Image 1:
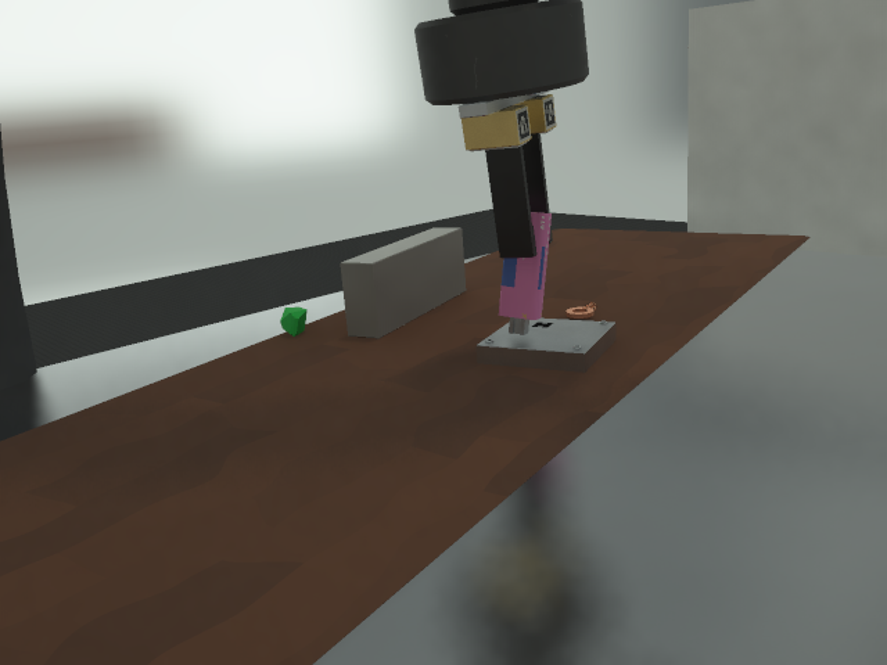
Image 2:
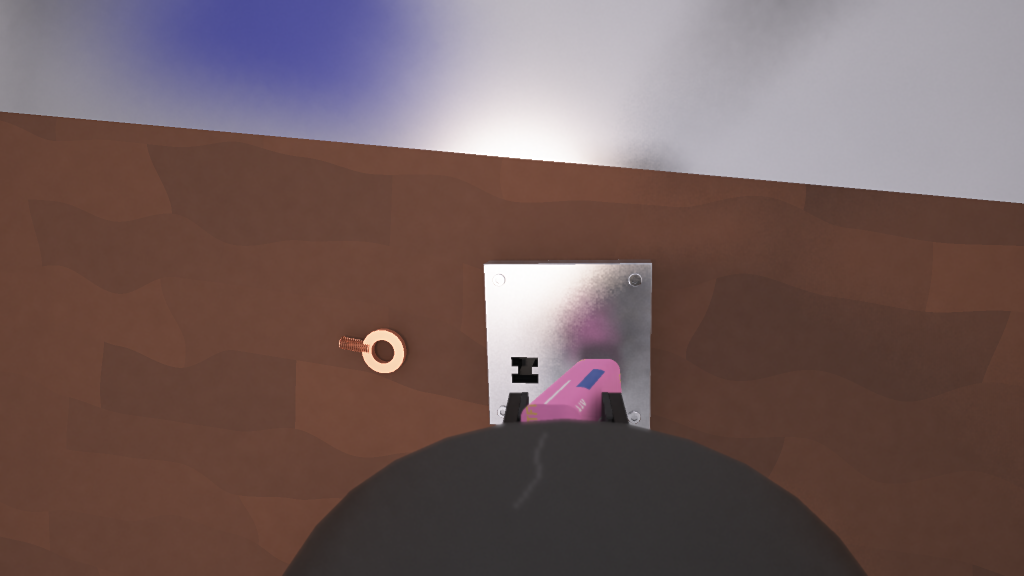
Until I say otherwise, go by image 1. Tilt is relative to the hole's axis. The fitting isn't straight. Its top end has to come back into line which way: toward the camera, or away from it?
toward

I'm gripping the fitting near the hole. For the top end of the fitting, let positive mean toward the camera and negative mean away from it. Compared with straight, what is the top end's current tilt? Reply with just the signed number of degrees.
-7

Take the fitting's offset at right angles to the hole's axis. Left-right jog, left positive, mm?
-13.3 mm

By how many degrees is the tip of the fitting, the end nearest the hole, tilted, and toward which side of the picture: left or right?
8° to the left

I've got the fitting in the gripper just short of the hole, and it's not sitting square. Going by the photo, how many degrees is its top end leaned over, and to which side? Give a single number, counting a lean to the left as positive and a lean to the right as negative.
-8°

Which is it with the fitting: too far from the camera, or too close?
Too close to the camera, 24.7 mm.
